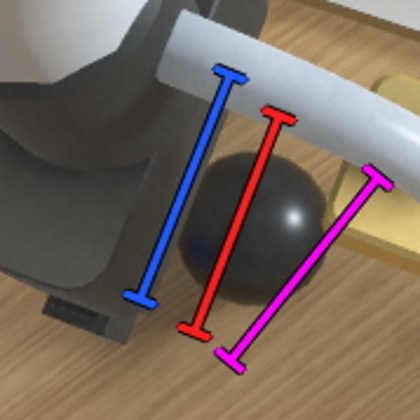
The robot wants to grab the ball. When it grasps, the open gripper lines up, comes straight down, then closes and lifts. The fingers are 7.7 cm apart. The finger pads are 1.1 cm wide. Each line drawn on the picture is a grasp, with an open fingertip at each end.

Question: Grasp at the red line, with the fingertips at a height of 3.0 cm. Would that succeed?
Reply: Yes
